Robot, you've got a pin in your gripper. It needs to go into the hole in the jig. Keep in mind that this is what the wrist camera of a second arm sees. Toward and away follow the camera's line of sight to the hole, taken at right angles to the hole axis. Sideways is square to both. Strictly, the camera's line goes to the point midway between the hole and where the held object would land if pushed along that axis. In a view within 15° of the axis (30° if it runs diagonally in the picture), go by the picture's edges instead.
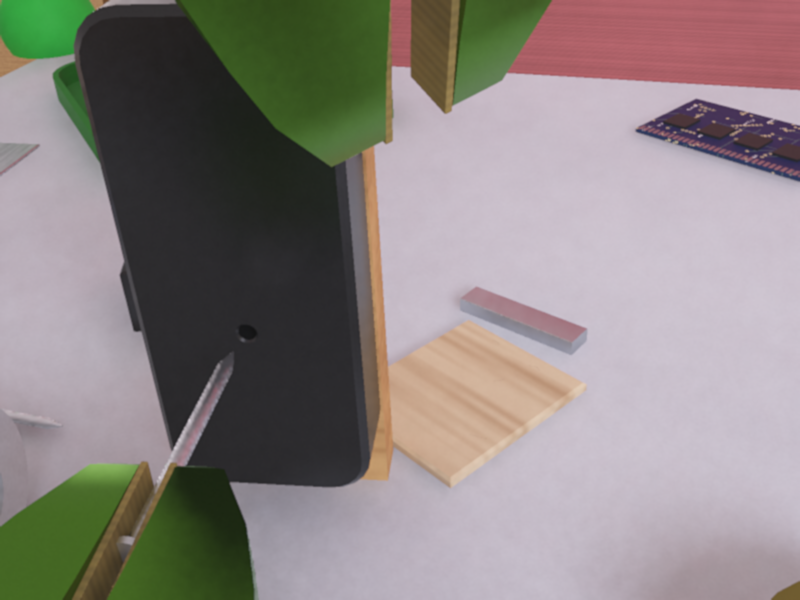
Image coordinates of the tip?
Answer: x=232, y=352
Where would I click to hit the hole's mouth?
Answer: x=246, y=333
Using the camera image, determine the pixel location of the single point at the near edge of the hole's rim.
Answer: x=249, y=327
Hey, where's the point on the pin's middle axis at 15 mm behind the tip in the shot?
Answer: x=199, y=418
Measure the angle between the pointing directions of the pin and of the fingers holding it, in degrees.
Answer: 5
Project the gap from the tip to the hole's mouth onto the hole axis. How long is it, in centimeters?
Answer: 0.62 cm
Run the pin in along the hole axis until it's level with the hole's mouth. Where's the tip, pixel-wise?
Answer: x=243, y=329
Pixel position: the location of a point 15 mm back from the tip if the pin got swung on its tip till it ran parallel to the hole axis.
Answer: x=203, y=415
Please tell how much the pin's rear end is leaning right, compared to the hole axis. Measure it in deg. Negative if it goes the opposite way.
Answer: -2
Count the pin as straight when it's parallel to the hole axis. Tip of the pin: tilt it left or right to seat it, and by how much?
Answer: Left by 2°
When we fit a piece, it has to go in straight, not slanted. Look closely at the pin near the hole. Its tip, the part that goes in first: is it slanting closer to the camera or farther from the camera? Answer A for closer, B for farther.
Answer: A
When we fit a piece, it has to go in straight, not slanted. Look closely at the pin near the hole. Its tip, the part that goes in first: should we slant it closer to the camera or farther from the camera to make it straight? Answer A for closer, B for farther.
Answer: B
